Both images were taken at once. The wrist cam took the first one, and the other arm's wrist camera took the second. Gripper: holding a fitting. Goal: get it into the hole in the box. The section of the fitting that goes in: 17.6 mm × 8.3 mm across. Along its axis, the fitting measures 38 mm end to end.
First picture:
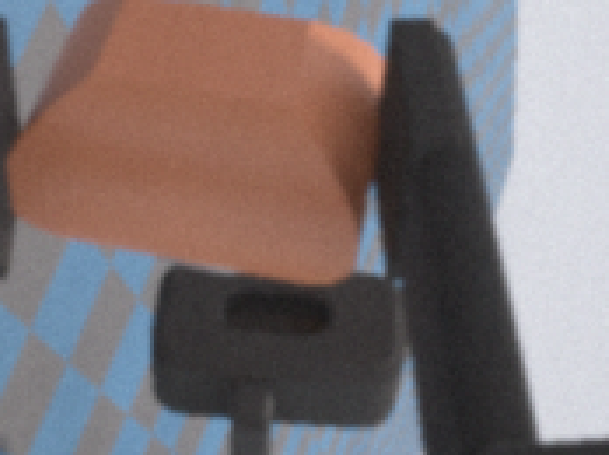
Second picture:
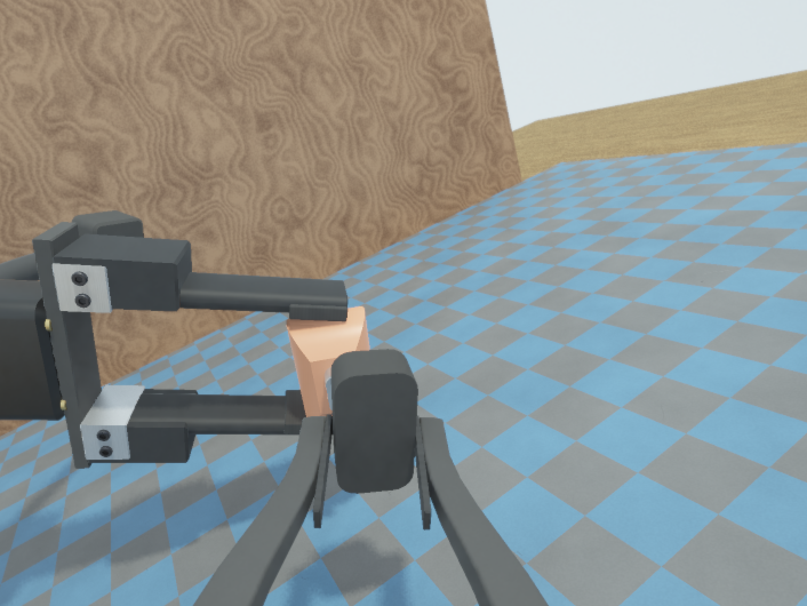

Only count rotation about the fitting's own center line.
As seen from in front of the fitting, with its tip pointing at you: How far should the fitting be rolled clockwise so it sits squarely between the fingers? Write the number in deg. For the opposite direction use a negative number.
13

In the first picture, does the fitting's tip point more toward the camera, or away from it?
away

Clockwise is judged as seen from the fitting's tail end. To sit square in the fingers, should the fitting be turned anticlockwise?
yes

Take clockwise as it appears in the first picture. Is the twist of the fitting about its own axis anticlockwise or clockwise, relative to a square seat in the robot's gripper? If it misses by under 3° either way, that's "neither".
clockwise

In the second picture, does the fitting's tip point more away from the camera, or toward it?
toward

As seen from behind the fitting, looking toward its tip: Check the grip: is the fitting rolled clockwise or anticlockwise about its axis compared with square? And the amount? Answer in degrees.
13° clockwise
